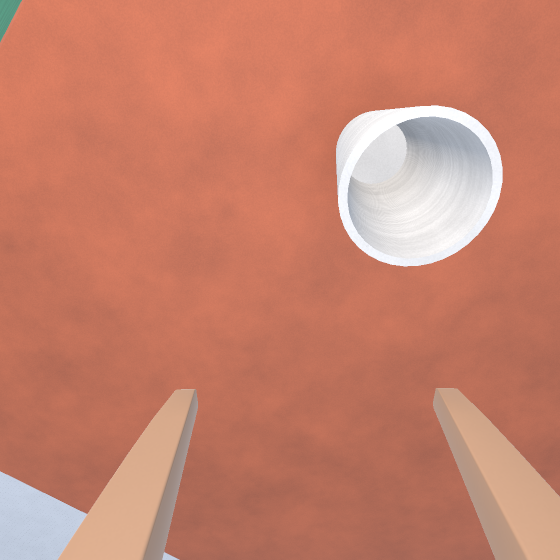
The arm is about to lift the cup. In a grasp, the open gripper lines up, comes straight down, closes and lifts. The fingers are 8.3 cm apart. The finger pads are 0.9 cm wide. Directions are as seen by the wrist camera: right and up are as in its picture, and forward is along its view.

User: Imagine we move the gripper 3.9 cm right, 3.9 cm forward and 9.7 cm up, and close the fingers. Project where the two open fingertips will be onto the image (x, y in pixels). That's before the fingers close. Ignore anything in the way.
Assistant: [303, 155] and [491, 153]

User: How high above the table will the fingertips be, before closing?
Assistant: 5.2 cm

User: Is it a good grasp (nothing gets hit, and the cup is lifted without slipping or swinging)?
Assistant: Yes
